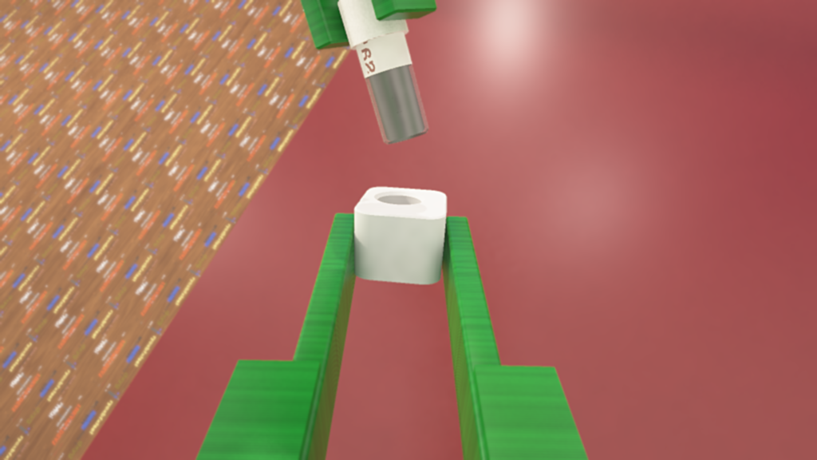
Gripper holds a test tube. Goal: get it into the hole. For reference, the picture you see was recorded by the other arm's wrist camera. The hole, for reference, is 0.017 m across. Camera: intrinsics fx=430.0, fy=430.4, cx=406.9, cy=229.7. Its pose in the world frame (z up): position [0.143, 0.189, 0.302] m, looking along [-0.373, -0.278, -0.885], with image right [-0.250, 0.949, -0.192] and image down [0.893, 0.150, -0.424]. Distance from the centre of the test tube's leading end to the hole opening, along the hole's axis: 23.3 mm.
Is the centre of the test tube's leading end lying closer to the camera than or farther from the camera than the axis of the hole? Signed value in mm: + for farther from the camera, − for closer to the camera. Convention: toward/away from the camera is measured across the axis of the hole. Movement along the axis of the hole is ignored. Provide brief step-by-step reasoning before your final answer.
Tip at (407, 137), hole at (399, 197)
Gap along the axis ≈ 23.3 mm
Pushed straight in, it lands at (403, 201)
Its miss has a component of 4.0 px closer to the camera
Scale that way ≈ 0.71 px/mm
Offset = 4.0 / 0.71 = 5.6 mm
So: -5.6

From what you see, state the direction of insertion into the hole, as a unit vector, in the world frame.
[0.73, 0.00, -0.68]

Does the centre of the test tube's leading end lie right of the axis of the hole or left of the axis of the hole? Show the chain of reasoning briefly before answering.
Tip at (407, 137), hole at (399, 197)
Gap along the axis ≈ 23.3 mm
Pushed straight in, it lands at (403, 201)
Its miss has a component of 4.3 px right
Scale that way ≈ 2.66 px/mm
Offset = 4.3 / 2.66 = 1.6 mm
So: Right

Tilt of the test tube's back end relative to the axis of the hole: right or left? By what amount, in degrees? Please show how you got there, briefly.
Tip at (407, 137)
30 mm back along its center line: (382, 49)
If it were straight, that would be at (411, 45)
The difference has a component of 29.4 px left
At about 3.03 px/mm, that's 29.4 / 3.03 = 9.7 mm
Its back end leans asin(9.7 / 30) = 19° that way, so its tip points right
So: Left, 19 degrees

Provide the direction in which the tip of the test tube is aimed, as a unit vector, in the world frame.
[0.65, 0.32, -0.69]

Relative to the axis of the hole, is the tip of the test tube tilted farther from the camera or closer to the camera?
Closer

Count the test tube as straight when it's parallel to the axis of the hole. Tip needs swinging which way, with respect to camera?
Away from the camera.

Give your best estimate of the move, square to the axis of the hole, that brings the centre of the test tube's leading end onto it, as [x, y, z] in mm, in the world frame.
[-3.3, -3.3, -3.5]

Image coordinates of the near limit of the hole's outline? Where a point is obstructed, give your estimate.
(399, 203)

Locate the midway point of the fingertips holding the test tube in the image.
(375, 30)

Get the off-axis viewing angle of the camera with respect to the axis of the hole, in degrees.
75 degrees

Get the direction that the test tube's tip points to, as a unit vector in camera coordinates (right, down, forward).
[0.27, 0.92, 0.28]

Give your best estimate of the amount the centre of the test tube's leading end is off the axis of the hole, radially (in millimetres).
5.9 mm
